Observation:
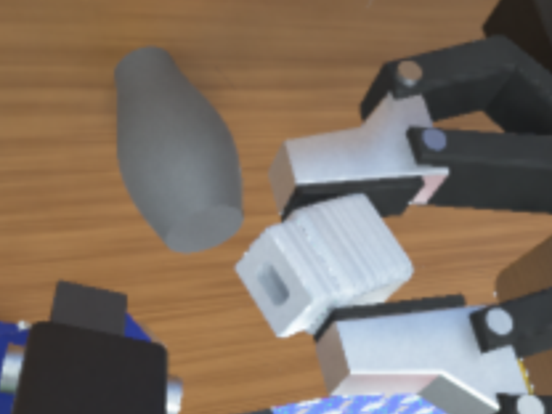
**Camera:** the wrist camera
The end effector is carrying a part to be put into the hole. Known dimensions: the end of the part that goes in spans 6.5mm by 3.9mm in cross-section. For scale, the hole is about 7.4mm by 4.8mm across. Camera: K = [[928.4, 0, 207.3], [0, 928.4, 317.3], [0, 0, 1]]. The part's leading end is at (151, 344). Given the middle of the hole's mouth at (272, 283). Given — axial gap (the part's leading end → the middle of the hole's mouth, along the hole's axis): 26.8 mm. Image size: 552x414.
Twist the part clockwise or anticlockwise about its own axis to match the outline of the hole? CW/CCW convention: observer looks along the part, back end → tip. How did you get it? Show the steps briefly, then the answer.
Across its tip, its midline runs from (138, 329) to (164, 359)
Matched to the hole, that would run from (141, 325) to (161, 363)
So it's rolled about 17° anticlockwise
Answer: clockwise
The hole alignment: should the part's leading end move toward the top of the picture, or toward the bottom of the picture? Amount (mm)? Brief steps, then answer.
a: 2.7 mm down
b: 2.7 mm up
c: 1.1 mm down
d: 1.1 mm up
Tip at (151, 344), hole at (272, 283)
Gap along the axis ≈ 26.8 mm
Pushed straight in, it lands at (281, 298)
Its miss has a component of 16.8 px toward the bottom of the picture
Scale that way ≈ 6.15 px/mm
Offset = 16.8 / 6.15 = 2.7 mm
Answer: b
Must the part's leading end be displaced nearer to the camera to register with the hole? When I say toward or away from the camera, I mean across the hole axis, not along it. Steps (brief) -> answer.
Tip at (151, 344), hole at (272, 283)
Gap along the axis ≈ 26.8 mm
Pushed straight in, it lands at (281, 298)
Its miss has a component of 4.1 px nearer to the camera
Scale that way ≈ 4.12 px/mm
Offset = 4.1 / 4.12 = 1.0 mm
Answer: no
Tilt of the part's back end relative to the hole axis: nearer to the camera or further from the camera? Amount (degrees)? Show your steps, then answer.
If it were straight, the part would be seen about 57° from end-on
It's seen about 51° from end-on
Its back end leans 57 - 51 = 6° nearer to the camera, so its tip points further from the camera
Answer: 6 degrees nearer
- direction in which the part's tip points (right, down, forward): [0.72, -0.17, 0.67]
